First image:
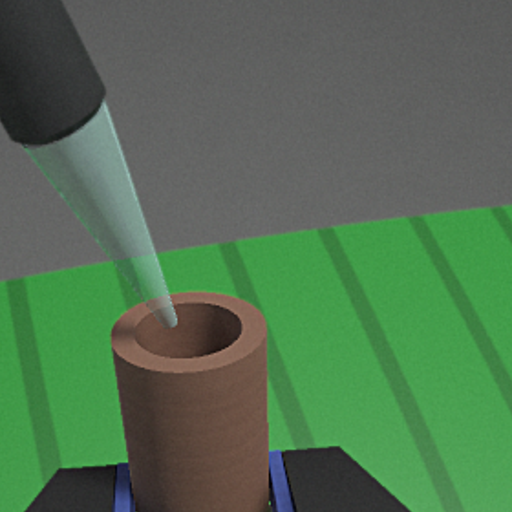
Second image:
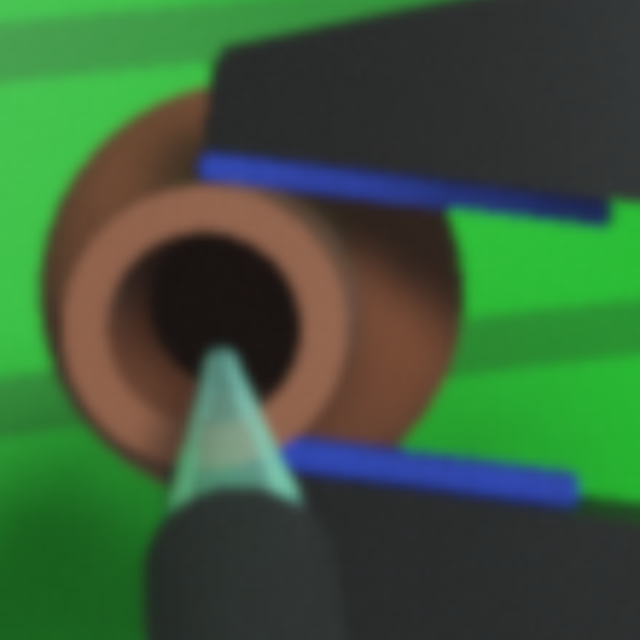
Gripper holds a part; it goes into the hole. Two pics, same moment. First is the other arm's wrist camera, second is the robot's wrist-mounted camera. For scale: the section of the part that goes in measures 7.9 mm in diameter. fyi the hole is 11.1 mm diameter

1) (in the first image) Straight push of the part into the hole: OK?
No. Tilt the part's rear end 18.0° right and 8.2° away from the camera, pivoting on its tip. Move the part 1.7 mm right and 1.2 mm away from the camera. Then push it straight in.
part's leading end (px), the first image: [170, 323]
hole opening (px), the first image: [188, 329]
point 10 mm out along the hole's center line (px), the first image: [180, 240]
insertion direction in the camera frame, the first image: [0.06, 0.80, 0.60]
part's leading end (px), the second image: [220, 363]
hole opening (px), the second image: [204, 328]
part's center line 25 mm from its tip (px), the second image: [238, 569]
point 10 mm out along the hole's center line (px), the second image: [188, 340]
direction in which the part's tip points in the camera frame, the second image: [-0.04, -0.56, 0.83]
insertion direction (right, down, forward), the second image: [0.07, -0.26, 0.96]
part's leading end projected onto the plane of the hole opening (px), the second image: [222, 360]
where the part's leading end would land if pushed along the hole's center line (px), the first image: [171, 336]
